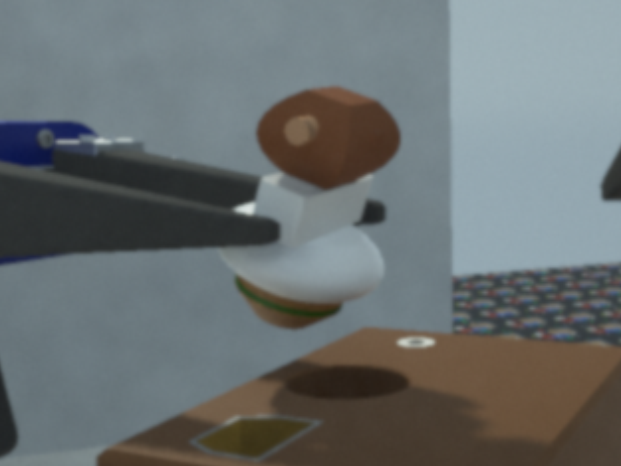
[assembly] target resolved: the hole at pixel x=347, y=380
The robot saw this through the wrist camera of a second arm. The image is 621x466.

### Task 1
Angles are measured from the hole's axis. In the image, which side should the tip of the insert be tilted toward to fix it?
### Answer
Right

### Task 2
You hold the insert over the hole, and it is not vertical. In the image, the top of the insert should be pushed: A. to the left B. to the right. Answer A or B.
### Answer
A

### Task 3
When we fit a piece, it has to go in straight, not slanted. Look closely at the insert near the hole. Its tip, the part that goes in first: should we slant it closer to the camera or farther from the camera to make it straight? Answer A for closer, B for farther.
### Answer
A

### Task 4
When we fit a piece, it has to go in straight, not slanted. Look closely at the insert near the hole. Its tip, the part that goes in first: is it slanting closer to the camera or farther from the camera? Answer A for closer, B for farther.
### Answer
B

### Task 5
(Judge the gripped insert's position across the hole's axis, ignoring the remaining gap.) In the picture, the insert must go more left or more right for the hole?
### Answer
More right

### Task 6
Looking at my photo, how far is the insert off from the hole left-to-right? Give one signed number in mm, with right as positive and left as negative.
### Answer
-12 mm

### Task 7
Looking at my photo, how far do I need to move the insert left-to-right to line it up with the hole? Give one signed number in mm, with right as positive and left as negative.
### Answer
+12 mm

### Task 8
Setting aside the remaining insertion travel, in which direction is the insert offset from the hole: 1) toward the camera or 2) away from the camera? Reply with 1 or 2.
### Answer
2

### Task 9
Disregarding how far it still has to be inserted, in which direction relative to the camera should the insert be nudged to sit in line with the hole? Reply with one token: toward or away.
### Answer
toward

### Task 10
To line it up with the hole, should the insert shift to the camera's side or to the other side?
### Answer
the camera's side
